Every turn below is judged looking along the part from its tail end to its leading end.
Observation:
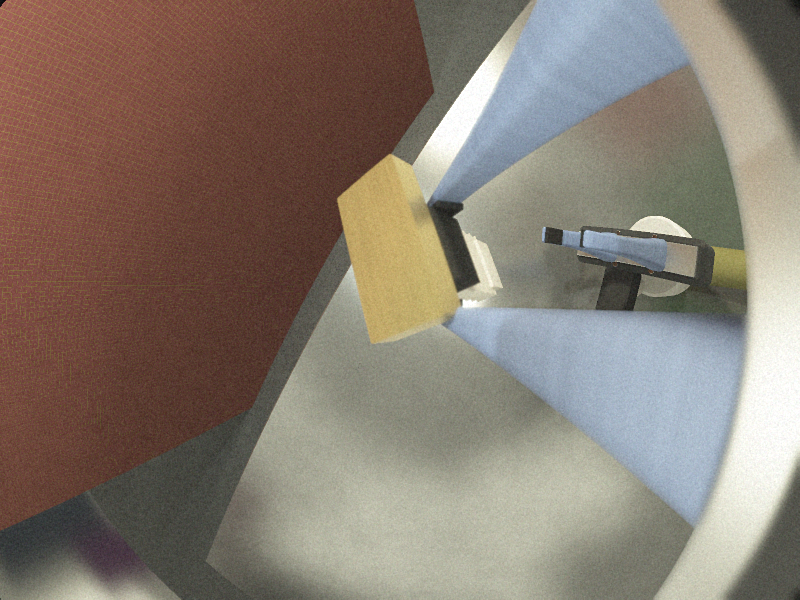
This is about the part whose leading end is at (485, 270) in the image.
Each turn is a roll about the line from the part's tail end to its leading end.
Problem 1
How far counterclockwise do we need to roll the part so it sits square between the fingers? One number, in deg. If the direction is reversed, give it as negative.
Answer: -21
